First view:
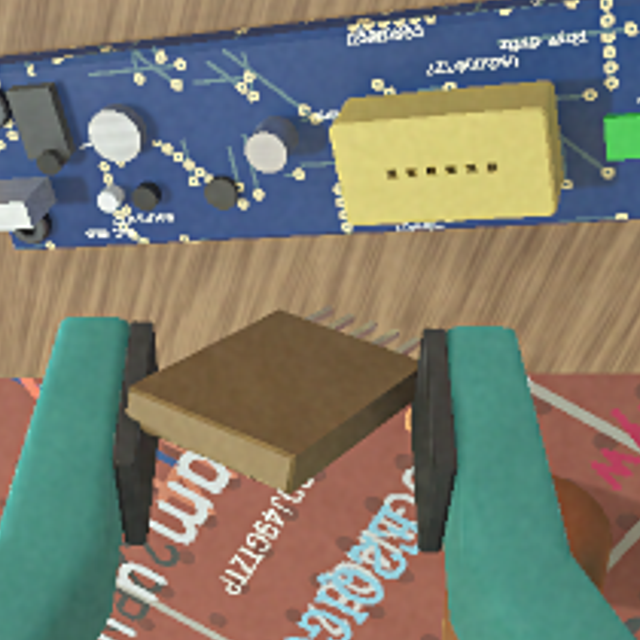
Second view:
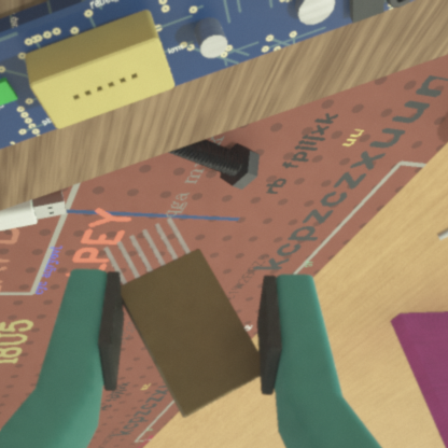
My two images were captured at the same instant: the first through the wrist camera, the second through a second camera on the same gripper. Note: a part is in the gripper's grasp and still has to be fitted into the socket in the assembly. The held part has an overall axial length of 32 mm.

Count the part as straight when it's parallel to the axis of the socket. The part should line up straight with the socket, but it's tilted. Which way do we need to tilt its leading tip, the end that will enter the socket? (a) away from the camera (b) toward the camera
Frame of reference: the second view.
a
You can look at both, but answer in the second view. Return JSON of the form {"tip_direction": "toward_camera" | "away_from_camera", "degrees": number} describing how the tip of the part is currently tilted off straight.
{"tip_direction": "toward_camera", "degrees": 15}
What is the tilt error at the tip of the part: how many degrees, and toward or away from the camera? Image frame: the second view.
15° toward the camera
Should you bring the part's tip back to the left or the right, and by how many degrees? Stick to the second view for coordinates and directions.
The right, 14°
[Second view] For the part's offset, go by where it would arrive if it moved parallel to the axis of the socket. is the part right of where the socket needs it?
no
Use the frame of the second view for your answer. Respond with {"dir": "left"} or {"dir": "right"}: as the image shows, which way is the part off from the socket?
{"dir": "left"}
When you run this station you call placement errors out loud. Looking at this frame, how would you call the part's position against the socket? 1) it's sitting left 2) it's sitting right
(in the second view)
1
